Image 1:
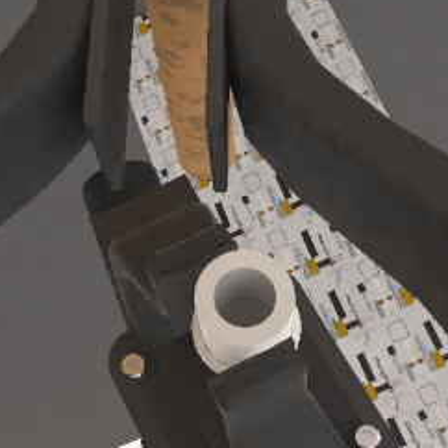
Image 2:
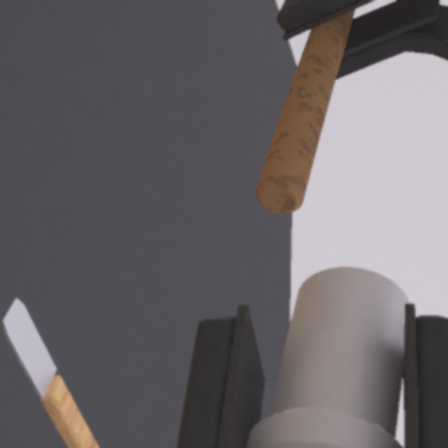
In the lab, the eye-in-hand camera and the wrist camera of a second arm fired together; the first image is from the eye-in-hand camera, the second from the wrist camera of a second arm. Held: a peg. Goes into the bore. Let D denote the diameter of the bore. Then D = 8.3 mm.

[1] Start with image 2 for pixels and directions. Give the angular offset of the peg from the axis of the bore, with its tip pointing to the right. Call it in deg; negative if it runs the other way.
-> +1
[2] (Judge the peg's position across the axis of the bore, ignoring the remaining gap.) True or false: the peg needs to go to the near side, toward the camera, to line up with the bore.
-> True
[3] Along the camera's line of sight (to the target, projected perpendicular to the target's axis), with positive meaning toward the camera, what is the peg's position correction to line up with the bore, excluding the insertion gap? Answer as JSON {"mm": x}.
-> {"mm": 5}
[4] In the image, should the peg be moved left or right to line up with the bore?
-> Right
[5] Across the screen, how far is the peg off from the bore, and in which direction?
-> 12 mm to the left
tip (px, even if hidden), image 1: (206, 155)
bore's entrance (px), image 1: (244, 297)
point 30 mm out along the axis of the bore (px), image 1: (241, 233)
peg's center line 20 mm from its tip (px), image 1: (196, 83)
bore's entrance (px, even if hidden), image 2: (353, 306)
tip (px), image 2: (278, 200)
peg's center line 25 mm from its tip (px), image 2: (309, 96)
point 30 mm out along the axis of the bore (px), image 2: (383, 146)
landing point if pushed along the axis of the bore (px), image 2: (245, 310)
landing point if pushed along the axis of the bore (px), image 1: (213, 207)
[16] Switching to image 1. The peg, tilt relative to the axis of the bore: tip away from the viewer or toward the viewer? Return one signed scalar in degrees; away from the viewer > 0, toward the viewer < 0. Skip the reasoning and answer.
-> -1
